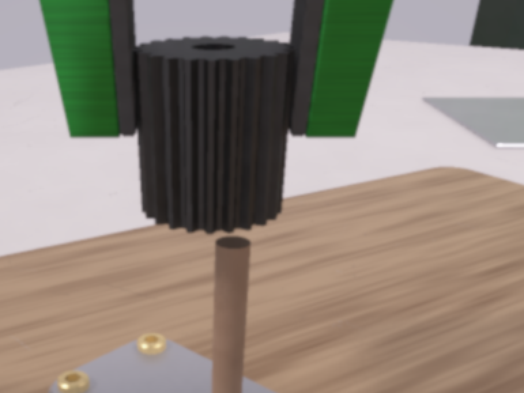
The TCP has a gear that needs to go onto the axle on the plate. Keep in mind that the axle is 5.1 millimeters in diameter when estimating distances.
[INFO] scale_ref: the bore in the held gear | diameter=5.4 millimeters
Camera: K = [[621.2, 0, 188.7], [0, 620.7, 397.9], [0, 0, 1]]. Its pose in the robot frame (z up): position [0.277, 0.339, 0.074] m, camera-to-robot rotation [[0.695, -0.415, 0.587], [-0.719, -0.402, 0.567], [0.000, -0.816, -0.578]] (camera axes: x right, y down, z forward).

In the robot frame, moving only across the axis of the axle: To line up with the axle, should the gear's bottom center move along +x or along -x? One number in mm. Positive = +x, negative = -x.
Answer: +1

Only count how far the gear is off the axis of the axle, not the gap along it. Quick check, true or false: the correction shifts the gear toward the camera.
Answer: True

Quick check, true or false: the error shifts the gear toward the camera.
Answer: False

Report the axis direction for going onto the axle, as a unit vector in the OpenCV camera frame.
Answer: [0.00, 0.82, 0.58]

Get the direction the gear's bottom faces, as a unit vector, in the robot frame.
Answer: [0.03, 0.01, -1.00]

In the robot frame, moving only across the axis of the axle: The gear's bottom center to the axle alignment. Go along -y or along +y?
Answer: -y

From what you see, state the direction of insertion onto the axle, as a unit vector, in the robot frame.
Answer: [0.00, 0.00, -1.00]

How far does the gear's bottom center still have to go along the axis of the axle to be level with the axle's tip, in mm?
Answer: 5 mm

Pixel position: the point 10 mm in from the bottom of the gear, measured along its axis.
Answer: [212, 131]

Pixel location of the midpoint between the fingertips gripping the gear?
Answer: [211, 122]

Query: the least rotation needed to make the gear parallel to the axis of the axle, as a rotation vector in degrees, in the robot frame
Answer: [-1, 2, 0]

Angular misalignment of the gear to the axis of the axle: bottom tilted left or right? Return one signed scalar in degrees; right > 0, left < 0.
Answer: 0

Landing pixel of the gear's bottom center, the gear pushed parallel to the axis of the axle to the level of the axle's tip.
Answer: [210, 238]

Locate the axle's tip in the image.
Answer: [233, 242]

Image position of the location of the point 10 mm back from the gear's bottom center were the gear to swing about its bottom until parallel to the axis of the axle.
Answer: [213, 131]

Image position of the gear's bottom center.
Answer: [211, 207]

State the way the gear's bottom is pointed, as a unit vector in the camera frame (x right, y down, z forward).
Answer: [0.01, 0.80, 0.60]

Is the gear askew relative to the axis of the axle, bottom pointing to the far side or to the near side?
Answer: Far side
